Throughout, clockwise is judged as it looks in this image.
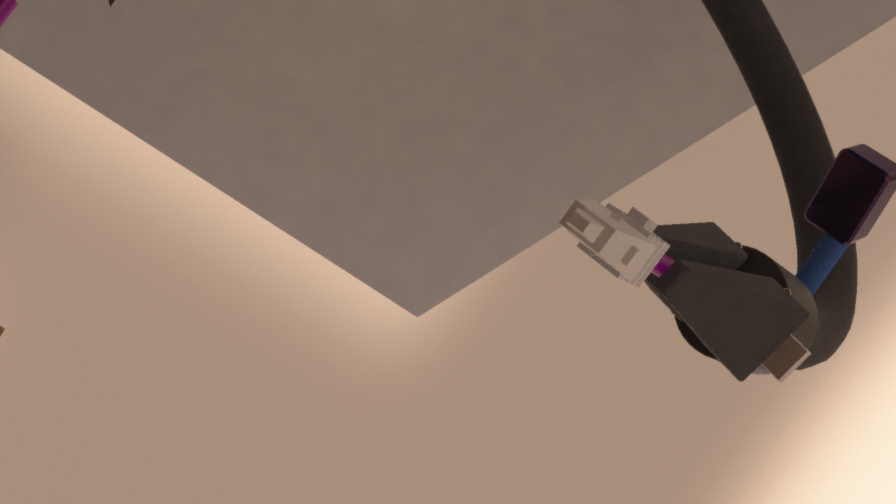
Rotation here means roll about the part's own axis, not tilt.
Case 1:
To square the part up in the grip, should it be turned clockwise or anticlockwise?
clockwise
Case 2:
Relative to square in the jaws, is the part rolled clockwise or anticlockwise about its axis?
anticlockwise
